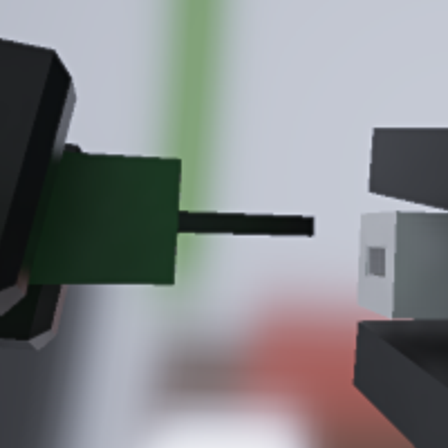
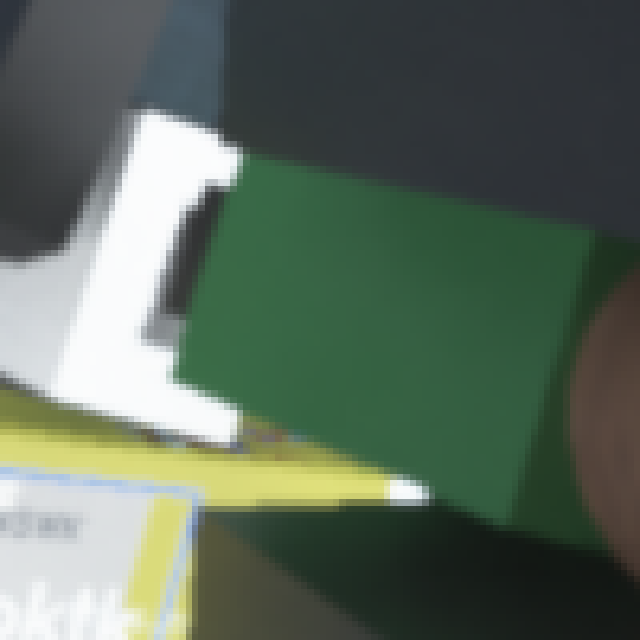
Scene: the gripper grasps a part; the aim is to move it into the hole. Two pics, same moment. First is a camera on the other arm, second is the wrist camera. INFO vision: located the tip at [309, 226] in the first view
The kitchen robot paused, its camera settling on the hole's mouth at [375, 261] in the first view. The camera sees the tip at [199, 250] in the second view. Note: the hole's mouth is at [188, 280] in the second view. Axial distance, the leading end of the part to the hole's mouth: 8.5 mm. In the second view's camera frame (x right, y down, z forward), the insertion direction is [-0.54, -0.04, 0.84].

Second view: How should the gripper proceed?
Move the part 1.8 mm toward the bottom of the picture and 4.0 mm away from the viewer. Then push it straight in.
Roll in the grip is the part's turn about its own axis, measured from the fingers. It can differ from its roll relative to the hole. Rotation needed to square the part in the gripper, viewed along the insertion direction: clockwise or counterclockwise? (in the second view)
Counterclockwise
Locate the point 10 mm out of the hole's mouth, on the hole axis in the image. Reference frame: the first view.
[292, 260]
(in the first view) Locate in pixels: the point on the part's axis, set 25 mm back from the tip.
[69, 218]
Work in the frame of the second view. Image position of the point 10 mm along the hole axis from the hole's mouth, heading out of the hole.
[261, 303]
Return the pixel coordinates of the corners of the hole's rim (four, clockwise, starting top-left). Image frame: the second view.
[186, 202], [235, 218], [189, 358], [140, 343]
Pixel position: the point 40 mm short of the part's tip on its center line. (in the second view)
[610, 371]
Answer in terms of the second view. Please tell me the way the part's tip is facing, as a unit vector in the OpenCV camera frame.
[-0.54, -0.05, 0.84]
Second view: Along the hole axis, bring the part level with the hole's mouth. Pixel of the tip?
[139, 233]
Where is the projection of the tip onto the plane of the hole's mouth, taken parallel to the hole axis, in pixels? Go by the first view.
[379, 229]
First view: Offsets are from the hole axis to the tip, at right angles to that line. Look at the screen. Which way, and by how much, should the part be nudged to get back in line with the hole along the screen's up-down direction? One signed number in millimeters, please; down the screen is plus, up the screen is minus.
+4.0 mm
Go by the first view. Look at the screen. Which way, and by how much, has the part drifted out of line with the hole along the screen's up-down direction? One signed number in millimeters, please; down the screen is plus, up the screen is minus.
-4.0 mm
